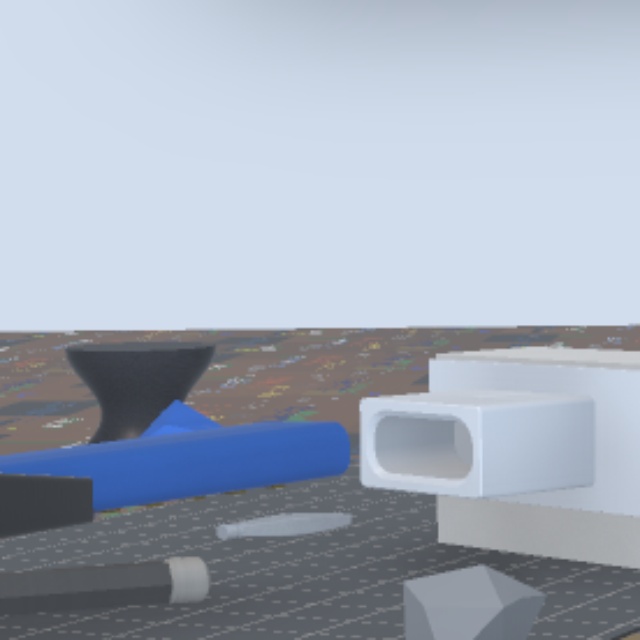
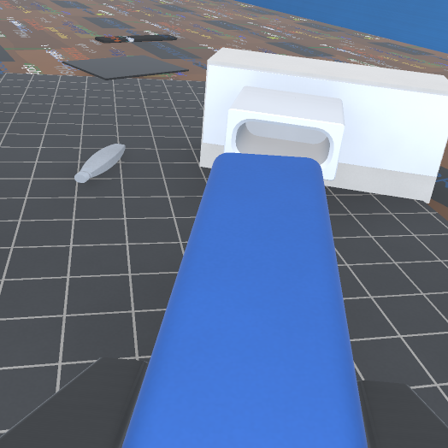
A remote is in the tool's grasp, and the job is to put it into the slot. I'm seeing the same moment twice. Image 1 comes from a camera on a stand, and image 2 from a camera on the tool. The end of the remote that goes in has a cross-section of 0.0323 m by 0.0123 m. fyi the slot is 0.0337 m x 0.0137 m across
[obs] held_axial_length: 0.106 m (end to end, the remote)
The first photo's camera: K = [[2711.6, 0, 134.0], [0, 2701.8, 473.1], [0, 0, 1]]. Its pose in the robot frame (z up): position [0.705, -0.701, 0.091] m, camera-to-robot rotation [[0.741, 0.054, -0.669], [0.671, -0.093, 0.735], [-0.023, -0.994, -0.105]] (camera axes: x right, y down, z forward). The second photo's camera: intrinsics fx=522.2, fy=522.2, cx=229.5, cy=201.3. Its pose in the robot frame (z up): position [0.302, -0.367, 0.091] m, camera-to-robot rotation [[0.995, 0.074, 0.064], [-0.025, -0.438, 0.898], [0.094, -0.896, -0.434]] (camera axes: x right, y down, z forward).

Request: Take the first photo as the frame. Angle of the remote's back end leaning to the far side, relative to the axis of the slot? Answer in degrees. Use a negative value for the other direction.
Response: -4
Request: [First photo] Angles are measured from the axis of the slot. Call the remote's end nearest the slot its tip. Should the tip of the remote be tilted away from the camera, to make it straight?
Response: No
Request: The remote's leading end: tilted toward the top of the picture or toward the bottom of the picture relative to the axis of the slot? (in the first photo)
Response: Up
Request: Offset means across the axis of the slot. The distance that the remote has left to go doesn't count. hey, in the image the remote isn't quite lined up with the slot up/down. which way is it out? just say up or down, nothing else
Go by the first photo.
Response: up
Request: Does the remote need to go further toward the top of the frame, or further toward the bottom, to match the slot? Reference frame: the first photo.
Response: Further toward the bottom
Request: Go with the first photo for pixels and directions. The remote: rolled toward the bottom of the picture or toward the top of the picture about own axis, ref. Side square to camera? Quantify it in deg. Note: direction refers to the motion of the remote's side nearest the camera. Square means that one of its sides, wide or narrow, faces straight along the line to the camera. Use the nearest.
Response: Down, 5°
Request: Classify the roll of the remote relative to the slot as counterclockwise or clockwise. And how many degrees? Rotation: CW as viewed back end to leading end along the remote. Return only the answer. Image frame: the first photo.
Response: Counterclockwise, 3°
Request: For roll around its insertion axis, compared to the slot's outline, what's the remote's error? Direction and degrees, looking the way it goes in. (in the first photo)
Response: Counterclockwise 3°
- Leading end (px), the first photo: [299, 448]
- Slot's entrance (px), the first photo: [418, 447]
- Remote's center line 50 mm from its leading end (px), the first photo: [133, 471]
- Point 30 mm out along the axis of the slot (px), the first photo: [320, 457]
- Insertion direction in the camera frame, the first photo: [0.80, -0.08, 0.59]
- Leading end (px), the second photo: [266, 174]
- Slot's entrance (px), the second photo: [281, 145]
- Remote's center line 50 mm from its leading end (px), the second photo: [259, 268]
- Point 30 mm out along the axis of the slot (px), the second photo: [274, 176]
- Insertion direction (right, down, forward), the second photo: [0.17, -0.42, 0.89]
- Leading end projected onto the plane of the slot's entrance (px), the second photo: [276, 138]
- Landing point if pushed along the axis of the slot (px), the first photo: [412, 437]
